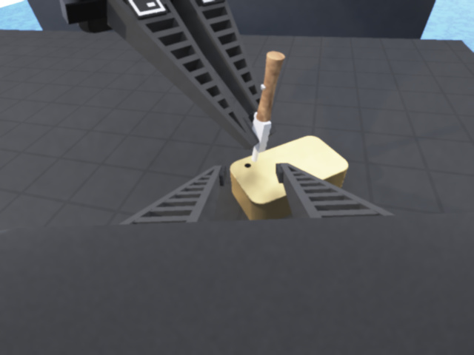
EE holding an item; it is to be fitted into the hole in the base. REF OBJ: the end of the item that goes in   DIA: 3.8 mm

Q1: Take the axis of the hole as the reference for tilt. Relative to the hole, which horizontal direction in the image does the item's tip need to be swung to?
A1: Right
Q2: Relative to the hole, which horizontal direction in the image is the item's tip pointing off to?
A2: Left
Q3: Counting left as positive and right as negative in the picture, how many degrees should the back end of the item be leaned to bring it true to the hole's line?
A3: 8°
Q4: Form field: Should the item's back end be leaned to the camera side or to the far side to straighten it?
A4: The back end should be leaned 5° to the far side.
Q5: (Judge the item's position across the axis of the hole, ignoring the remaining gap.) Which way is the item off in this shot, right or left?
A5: It's off to the right.
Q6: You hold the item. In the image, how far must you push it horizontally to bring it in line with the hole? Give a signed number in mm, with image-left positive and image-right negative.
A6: +4 mm
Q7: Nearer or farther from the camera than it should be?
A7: farther
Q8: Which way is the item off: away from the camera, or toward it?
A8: away
